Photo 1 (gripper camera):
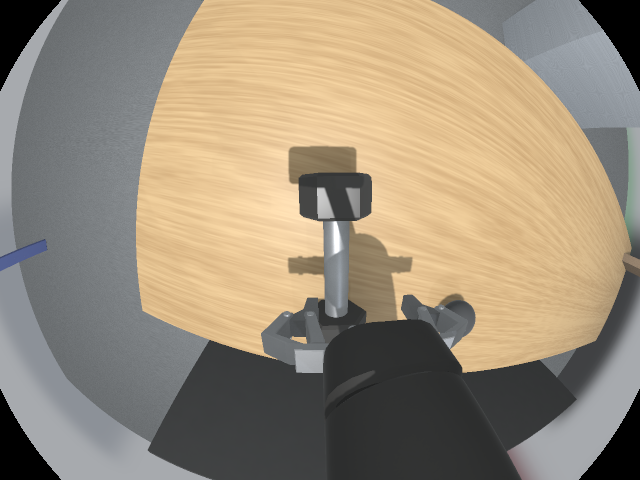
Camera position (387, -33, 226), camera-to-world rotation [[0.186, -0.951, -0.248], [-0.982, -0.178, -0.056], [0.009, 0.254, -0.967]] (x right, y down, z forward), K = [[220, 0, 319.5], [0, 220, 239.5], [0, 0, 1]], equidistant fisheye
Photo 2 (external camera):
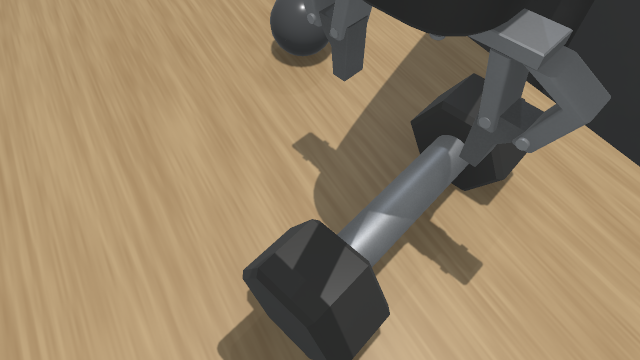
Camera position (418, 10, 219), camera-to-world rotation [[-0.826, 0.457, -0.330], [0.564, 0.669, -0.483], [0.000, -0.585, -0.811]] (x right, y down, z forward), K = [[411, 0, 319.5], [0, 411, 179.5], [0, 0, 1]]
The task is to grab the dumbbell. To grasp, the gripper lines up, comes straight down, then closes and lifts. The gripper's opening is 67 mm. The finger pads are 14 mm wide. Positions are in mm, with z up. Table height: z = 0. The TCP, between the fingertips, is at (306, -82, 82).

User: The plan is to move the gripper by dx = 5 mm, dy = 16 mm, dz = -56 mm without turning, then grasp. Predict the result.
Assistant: It's held firmly, and lifts cleanly.
